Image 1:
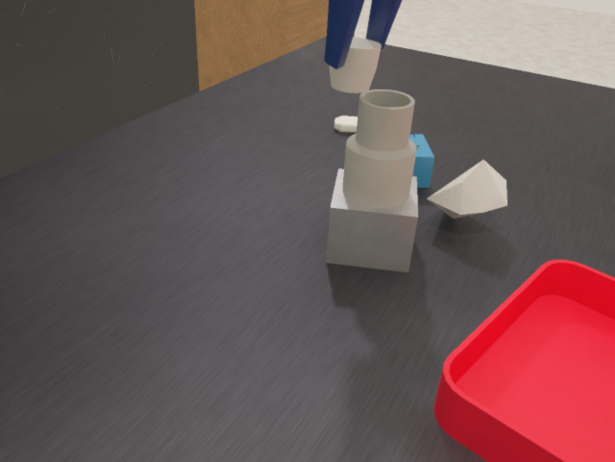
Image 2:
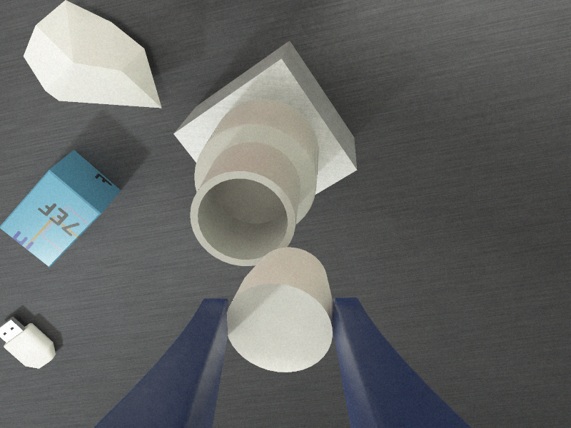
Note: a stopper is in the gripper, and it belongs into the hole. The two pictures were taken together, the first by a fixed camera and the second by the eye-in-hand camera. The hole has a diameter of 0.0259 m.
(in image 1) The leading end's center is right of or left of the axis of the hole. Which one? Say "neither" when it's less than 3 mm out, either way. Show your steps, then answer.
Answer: Leading end at (349, 87), hole at (387, 98)
Gap along the axis ≈ 5.7 mm
Pushed straight in, it lands at (349, 97)
Its miss has a component of 38.0 px left
Scale that way ≈ 1.83 px/mm
Offset = 38.0 / 1.83 = 20.8 mm
So: left

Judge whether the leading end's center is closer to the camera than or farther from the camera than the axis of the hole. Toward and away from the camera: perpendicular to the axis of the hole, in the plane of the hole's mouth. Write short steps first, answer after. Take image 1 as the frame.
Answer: Image 1: leading end at (349, 87), hole at (387, 98)
Image 2: leading end at (291, 278), hole at (242, 220)
Let g be the gap along the axis, d the offset away from image 1's camera, and s the offset to the right in image 1
s ≈ -20.8 mm
In image 1 it looks 4.2 mm out along the axis: 0.94 g + 0.34 d + 0.01 s = 4.2
In image 2 it looks 18.5 mm across the axis (right is positive): -0.59 d - 0.81 s = 18.5
Solving: g = 5.7 mm, d = -2.8 mm
So: closer

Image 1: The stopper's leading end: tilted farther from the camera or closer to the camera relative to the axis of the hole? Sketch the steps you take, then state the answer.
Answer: If it were straight, the stopper would be seen about 71° from end-on
It's seen about 74° from end-on
Its rear end leans 74 - 71 = 3° farther from the camera, so its leading end points closer to the camera
So: closer
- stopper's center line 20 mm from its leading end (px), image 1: (354, 49)
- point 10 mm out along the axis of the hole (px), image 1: (389, 81)
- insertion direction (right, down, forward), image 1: [-0.04, 0.84, 0.54]
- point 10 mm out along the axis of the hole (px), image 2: (237, 237)
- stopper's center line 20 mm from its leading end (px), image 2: (280, 320)
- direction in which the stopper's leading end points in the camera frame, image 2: [0.15, -0.43, 0.89]
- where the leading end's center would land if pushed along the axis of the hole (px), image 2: (292, 268)

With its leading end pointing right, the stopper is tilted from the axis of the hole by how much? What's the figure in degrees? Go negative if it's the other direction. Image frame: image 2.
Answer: 4

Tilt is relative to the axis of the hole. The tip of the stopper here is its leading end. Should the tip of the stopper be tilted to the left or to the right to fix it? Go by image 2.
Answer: The tip should be tilted to the left.
